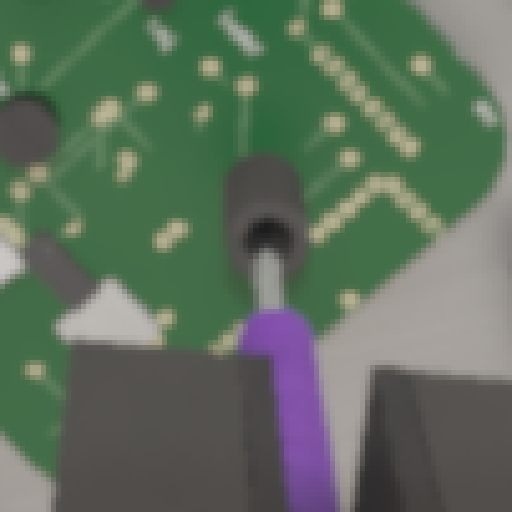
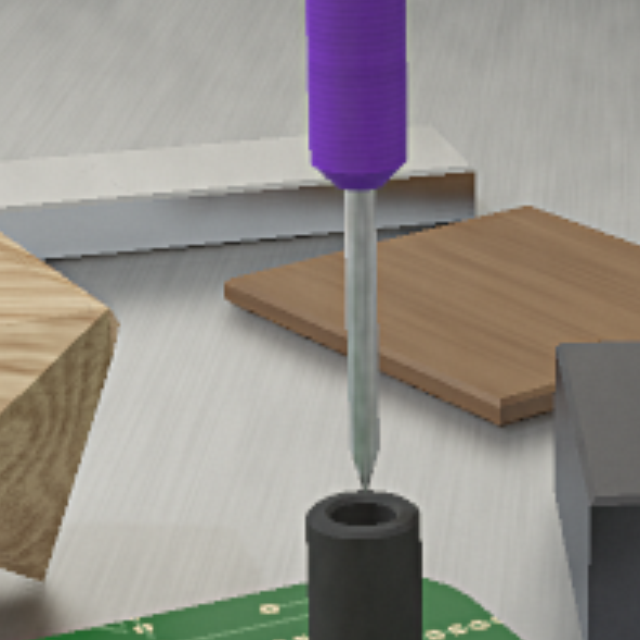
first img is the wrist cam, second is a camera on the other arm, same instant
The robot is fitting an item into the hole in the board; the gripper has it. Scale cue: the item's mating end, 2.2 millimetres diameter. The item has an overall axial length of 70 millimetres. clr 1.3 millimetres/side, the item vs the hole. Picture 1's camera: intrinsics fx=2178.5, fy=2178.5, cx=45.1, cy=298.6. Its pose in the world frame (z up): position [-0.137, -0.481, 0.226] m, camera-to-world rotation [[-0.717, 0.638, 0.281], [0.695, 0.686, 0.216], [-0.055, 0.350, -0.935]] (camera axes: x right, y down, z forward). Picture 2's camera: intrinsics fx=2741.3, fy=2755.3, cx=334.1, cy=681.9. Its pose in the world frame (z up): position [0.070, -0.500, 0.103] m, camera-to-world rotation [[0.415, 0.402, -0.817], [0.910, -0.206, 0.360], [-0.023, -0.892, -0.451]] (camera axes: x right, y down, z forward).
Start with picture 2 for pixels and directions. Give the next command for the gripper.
It's lined up and straight, so push it straight in.
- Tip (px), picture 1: [265, 252]
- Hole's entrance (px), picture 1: [268, 243]
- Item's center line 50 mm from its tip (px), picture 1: [290, 471]
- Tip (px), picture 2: [365, 490]
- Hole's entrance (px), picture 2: [363, 510]
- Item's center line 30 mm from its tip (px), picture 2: [357, 74]
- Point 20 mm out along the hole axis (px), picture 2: [357, 242]
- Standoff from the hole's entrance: 2 mm
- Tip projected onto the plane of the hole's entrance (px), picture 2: [365, 513]
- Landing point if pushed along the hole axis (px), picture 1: [264, 246]
